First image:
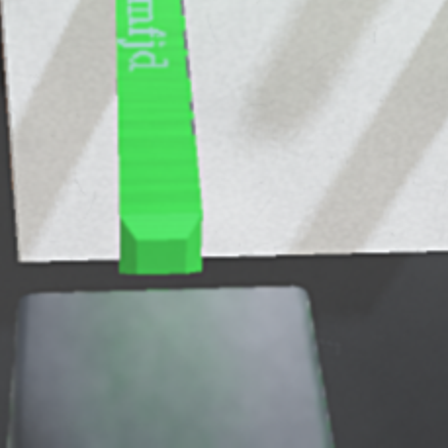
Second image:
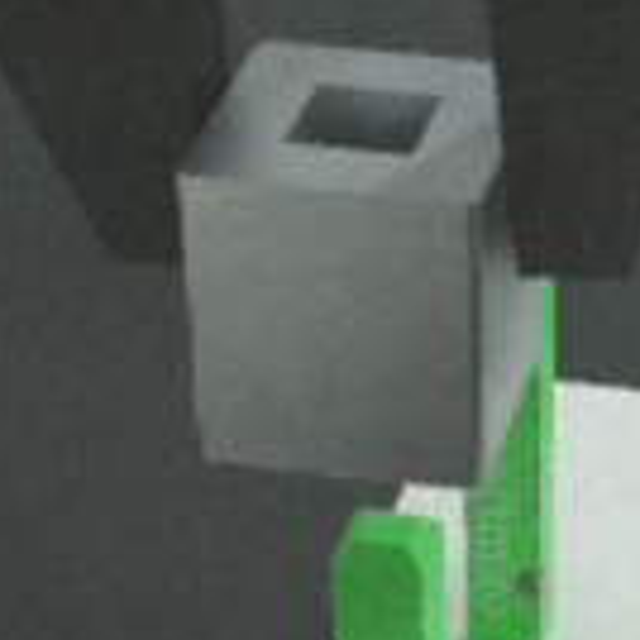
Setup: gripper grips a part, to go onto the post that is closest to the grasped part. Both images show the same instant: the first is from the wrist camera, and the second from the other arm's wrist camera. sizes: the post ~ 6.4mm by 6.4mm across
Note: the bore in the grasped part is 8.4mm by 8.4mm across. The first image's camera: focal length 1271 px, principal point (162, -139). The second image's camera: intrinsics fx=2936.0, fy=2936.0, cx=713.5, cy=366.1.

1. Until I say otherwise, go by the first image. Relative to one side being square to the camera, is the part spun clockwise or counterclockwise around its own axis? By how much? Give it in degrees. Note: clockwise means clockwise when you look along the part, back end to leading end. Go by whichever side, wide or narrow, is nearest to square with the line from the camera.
clockwise, 2 degrees

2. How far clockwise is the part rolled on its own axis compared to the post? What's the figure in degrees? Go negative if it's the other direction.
0

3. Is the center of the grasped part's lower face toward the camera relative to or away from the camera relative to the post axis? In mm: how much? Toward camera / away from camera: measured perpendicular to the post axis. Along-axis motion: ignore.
0 mm

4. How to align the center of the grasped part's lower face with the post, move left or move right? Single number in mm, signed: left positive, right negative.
0
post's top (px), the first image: (161, 256)
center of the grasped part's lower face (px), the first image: (161, 381)
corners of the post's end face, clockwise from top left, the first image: (136, 239), (186, 238), (185, 272), (136, 274)
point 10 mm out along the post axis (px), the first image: (167, 369)
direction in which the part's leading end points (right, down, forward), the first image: [-0.04, -0.52, 0.85]
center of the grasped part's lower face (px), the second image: (375, 401)
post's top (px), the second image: (387, 527)
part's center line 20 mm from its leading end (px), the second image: (364, 135)
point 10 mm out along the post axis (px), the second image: (383, 405)
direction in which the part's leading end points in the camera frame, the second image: [-0.03, 0.85, 0.53]
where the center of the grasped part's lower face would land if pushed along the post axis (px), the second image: (379, 530)
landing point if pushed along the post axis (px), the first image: (156, 260)
